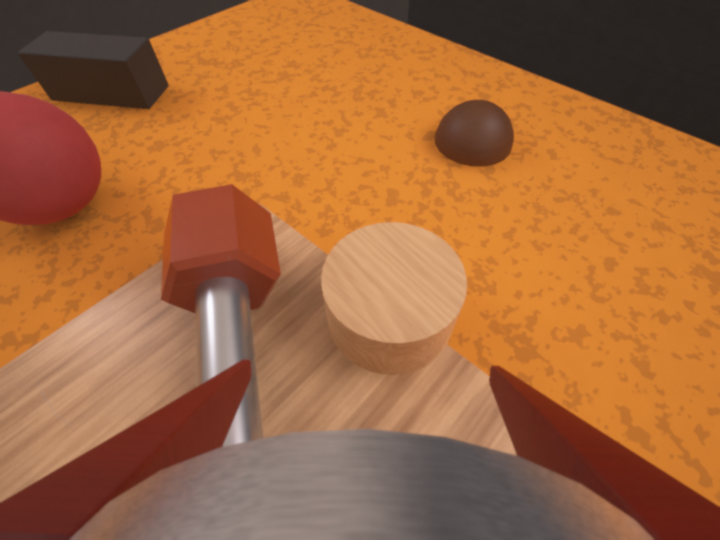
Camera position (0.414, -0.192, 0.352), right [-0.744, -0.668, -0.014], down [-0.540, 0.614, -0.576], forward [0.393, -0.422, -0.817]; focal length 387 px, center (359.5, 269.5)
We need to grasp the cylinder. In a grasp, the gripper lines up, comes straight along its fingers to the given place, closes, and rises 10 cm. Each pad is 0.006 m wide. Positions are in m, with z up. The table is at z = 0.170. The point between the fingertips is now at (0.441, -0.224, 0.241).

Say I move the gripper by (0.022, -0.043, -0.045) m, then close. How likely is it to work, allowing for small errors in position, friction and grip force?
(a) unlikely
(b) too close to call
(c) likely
c
